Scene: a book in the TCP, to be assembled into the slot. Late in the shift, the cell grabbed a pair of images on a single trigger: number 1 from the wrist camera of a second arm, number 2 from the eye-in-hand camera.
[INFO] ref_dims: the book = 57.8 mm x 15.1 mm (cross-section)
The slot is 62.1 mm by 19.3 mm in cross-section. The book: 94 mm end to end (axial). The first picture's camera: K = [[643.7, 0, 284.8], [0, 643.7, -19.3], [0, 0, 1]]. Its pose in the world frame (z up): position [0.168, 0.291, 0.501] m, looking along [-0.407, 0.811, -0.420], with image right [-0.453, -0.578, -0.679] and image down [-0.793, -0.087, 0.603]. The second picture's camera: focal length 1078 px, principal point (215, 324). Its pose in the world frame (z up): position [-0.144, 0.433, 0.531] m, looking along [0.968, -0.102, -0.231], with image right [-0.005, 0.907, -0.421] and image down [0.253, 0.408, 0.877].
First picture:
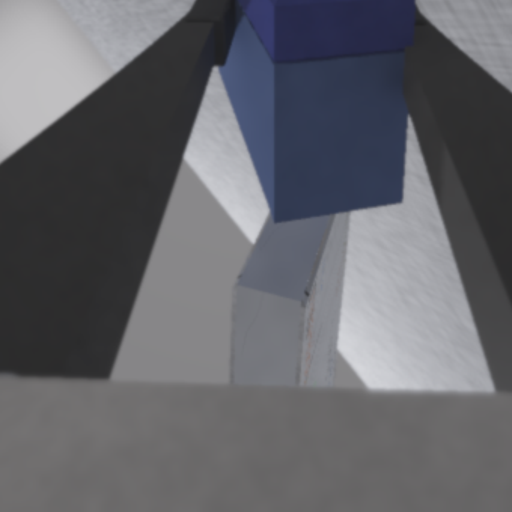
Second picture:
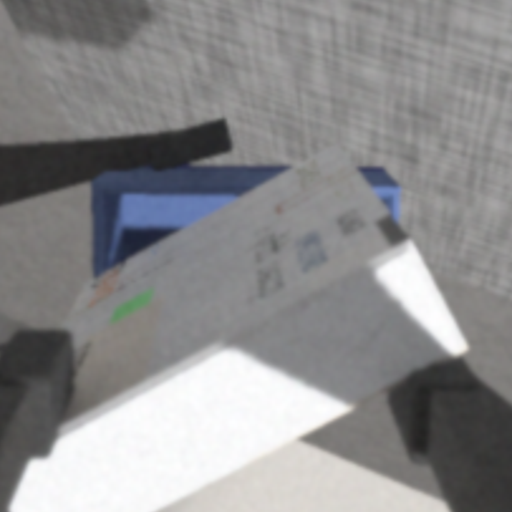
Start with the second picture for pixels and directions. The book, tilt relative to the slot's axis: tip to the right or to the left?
Left

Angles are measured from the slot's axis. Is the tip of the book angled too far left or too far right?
Too far left

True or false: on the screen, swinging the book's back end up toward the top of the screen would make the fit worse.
False

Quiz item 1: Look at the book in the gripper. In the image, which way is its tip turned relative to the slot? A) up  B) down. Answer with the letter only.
A

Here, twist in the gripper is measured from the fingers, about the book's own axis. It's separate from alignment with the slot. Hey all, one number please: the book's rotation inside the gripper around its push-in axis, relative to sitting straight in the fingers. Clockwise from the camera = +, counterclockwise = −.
-29.9°

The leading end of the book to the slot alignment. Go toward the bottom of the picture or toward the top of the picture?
Down

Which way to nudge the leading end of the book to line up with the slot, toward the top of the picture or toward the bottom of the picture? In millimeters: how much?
2.4 mm down

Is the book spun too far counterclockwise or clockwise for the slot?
Counterclockwise

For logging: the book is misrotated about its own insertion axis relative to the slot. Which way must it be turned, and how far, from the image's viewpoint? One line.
clockwise 29.9 degrees
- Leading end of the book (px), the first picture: (304, 203)
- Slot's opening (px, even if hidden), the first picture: (292, 125)
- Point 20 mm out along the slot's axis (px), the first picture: (292, 200)
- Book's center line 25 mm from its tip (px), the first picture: (298, 288)
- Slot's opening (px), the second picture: (243, 240)
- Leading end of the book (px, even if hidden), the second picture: (227, 245)
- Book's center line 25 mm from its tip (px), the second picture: (226, 275)
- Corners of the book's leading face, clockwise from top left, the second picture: (90, 285), (336, 147), (367, 204), (123, 338)
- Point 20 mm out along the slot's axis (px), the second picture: (240, 257)
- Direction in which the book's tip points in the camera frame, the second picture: [0.02, -0.28, 0.96]
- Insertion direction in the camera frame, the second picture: [0.06, -0.25, 0.97]
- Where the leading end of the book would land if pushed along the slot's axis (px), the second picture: (231, 230)
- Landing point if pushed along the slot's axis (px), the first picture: (305, 130)

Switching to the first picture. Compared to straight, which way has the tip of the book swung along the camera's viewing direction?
Toward the camera

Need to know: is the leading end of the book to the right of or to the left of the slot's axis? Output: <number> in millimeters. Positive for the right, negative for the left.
3.0

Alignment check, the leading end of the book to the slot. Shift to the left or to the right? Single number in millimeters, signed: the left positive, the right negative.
3.0
